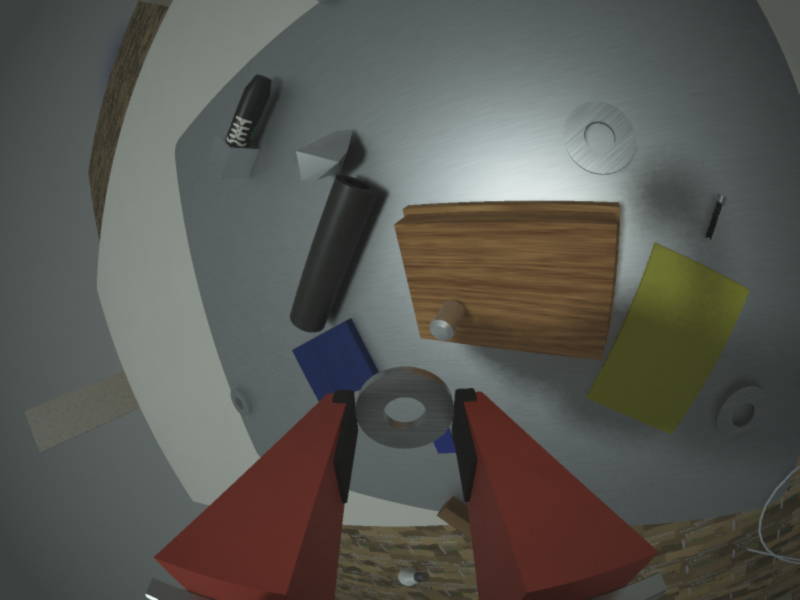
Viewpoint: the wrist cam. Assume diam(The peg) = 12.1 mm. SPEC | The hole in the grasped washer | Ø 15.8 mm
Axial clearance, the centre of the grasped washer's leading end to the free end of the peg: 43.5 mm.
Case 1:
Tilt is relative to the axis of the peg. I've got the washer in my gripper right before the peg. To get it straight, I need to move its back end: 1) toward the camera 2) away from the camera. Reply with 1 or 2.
2
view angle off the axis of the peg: 45°
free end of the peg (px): [439, 332]
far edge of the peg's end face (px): [436, 338]
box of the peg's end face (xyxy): [431, 325, 447, 339]
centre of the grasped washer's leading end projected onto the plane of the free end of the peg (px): [447, 337]

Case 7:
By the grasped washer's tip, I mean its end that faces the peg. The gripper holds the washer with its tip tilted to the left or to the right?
The tip is tilted to the left.

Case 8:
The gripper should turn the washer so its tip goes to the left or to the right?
So the tip goes to the right.
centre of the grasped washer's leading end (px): [404, 406]
